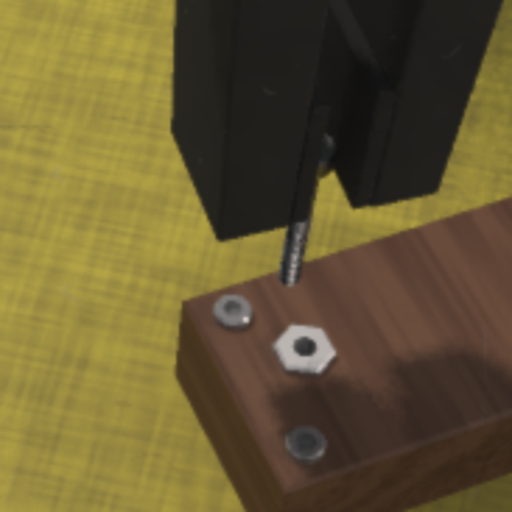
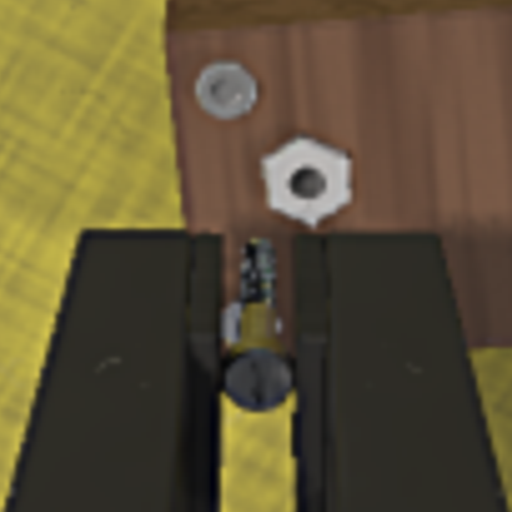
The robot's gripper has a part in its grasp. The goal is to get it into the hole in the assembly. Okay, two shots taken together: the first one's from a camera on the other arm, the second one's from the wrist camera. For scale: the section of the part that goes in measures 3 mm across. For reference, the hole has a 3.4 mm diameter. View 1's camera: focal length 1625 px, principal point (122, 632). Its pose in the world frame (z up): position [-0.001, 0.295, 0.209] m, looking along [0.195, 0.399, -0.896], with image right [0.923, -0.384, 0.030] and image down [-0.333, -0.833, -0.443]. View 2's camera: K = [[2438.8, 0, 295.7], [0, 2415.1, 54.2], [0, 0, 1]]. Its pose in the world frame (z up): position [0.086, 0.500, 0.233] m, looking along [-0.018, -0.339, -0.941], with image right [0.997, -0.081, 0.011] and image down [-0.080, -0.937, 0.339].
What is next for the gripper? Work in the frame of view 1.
Move the part 4 mm right and 2 mm to the far side. Then slide it straight in.
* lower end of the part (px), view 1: (288, 277)
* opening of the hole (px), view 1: (304, 346)
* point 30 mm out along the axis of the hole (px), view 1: (336, 204)
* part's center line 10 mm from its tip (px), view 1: (298, 228)
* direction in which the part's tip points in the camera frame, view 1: [-0.03, 0.44, 0.90]
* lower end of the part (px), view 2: (259, 252)
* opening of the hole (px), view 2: (307, 183)
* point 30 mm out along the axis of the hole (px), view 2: (312, 323)
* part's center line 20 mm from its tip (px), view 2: (258, 355)
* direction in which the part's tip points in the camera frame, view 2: [-0.01, -0.34, 0.94]
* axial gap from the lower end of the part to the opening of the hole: 17 mm
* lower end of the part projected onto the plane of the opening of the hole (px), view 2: (259, 180)
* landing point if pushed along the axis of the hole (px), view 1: (274, 352)
